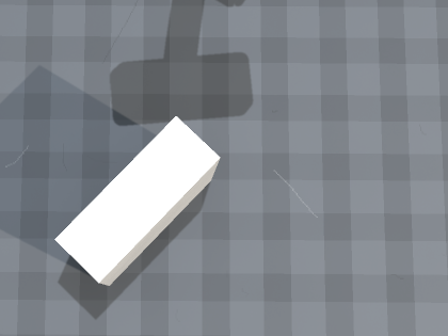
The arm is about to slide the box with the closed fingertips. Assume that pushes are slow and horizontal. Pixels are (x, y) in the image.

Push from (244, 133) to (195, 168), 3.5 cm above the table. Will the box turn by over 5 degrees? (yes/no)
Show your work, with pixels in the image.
In the image, it goes mostly left.
The center of mass is at (140, 207).
The push's line passes through the center of mass.
Pushing left, through the center of mass, slides it with almost no turn.
Answer: no
